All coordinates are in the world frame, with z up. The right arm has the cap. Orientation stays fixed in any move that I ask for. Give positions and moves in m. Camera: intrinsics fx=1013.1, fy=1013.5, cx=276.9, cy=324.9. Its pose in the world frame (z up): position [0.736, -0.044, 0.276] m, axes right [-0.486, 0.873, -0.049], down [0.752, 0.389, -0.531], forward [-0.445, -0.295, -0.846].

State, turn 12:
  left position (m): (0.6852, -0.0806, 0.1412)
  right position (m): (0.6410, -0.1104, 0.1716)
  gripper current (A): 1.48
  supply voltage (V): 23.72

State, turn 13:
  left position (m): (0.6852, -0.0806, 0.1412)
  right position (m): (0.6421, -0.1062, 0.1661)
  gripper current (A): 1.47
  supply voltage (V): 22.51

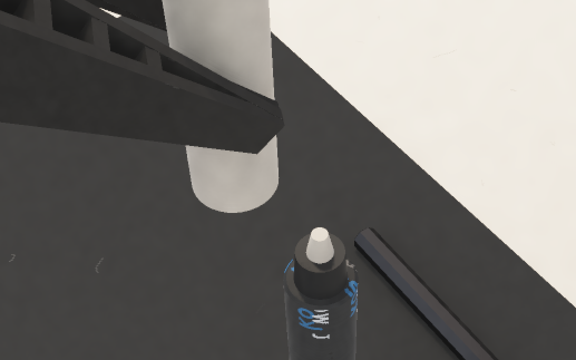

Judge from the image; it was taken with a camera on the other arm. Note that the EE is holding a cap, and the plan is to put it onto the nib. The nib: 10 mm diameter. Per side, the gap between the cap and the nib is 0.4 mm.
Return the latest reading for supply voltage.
22.51 V
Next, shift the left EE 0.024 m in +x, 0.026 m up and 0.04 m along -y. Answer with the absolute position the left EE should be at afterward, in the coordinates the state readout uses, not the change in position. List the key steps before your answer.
Now at (0.6852, -0.0806, 0.1412)
Move by (0.0240, -0.0400, 0.0260)
x: 0.6852 + 0.0240 = 0.7092
y: -0.0806 - 0.0400 = -0.1206
z: 0.1412 + 0.0260 = 0.1672
Answer: (0.7092, -0.1206, 0.1672)
